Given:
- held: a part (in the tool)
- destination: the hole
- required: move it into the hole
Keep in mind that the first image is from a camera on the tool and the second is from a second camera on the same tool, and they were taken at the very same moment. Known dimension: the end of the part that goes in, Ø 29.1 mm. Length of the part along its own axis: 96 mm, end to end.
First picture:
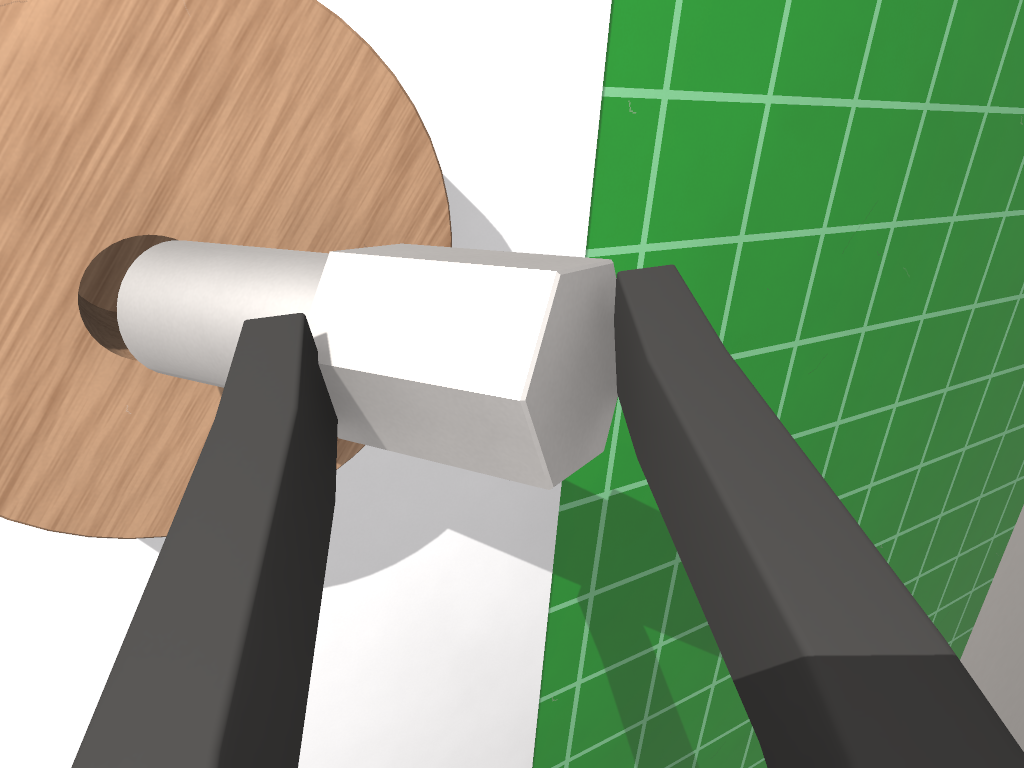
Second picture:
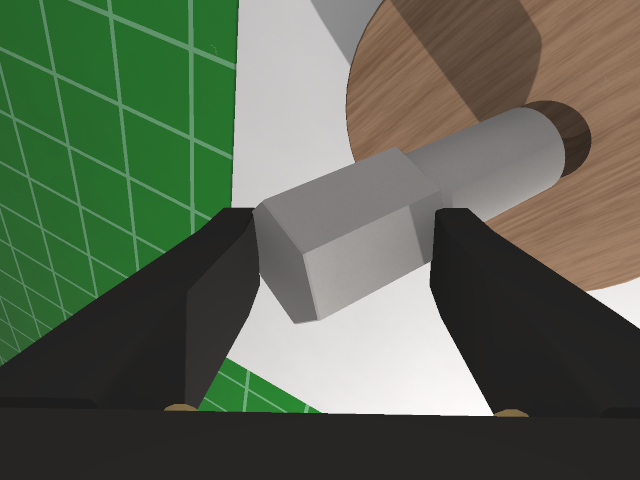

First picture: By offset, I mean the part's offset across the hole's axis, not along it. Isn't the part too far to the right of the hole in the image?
Yes

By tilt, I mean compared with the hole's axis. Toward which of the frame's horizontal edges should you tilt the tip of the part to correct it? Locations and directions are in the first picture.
Toward the top edge

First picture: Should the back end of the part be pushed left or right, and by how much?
Left, 27°

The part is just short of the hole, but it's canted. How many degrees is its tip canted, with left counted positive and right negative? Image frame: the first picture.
+27°

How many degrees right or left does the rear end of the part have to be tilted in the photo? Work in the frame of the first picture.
27° left.
